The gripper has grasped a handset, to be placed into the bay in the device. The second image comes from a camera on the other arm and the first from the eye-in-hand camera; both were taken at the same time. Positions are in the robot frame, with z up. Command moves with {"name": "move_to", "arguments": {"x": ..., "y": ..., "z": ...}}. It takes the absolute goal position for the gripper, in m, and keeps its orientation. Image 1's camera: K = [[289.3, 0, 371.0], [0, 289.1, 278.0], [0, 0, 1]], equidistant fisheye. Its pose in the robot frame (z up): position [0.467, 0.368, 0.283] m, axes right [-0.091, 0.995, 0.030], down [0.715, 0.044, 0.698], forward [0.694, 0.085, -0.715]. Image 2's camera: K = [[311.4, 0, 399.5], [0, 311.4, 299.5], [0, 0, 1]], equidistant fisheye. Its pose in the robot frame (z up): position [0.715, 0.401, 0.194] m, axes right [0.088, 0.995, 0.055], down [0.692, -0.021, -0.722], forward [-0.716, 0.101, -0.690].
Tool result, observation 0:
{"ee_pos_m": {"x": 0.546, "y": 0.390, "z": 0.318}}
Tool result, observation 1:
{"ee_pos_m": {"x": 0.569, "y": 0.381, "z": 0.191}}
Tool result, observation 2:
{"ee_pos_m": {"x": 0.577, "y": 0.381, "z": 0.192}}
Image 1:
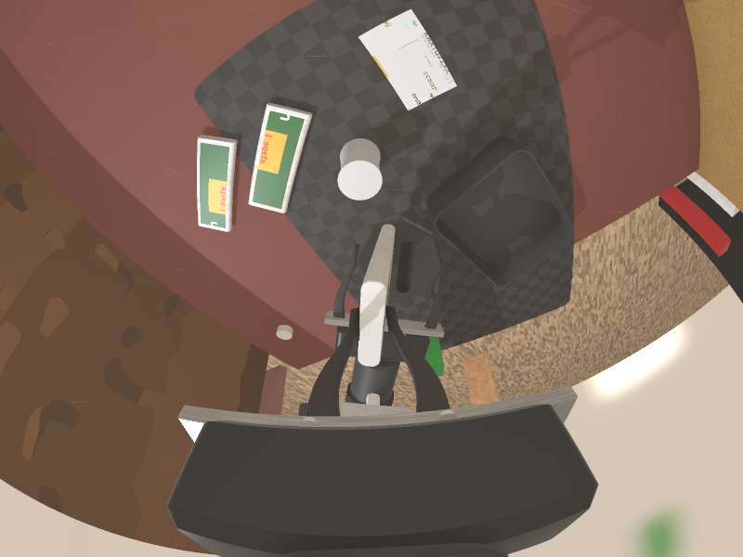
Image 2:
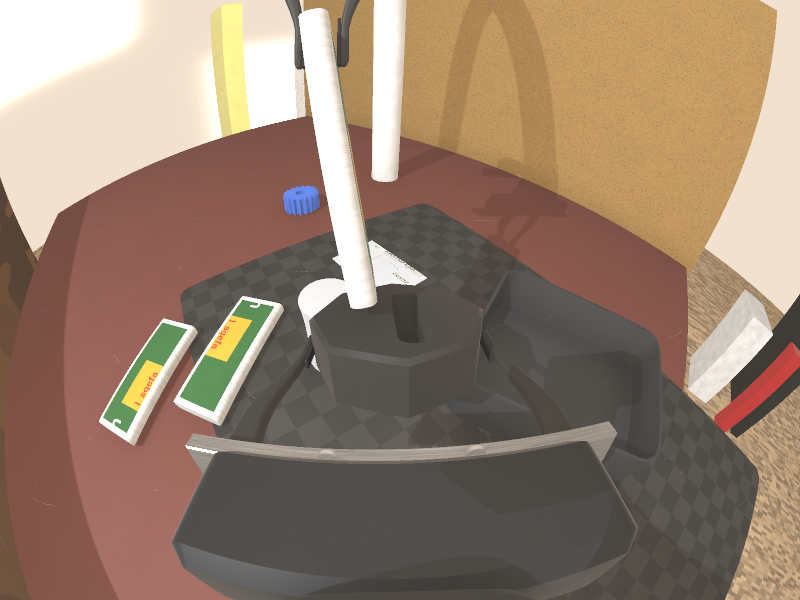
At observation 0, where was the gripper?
{"x": 0.546, "y": 0.390, "z": 0.318}
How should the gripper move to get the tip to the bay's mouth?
{"name": "move_to", "arguments": {"x": 0.594, "y": 0.399, "z": 0.192}}
